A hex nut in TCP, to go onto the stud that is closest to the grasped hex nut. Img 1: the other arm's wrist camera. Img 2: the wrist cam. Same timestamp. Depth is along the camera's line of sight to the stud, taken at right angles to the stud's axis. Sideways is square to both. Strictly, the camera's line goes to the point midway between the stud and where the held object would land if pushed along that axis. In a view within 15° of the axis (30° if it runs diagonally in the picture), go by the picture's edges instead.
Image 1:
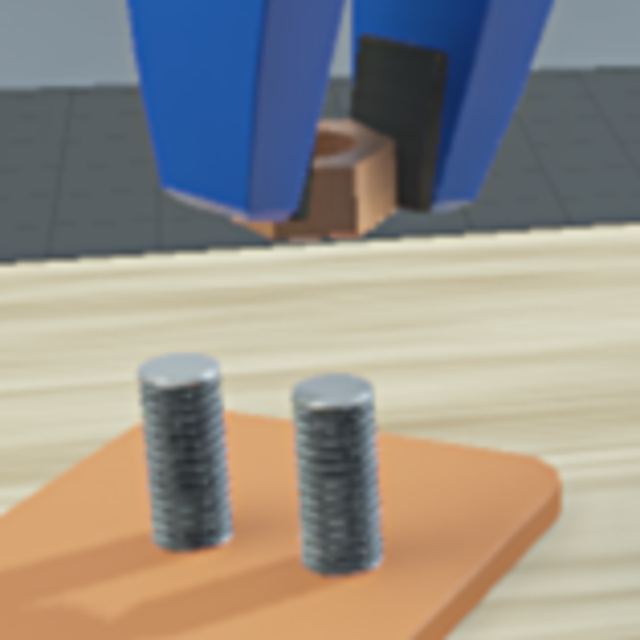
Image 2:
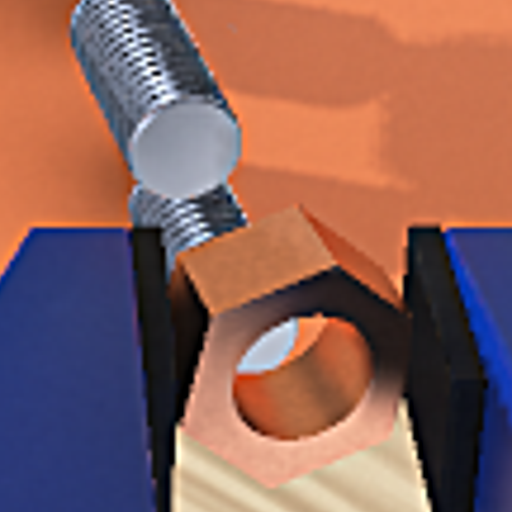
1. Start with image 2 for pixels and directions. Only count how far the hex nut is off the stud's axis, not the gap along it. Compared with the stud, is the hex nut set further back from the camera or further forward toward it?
Further back
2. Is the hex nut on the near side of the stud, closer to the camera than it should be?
No
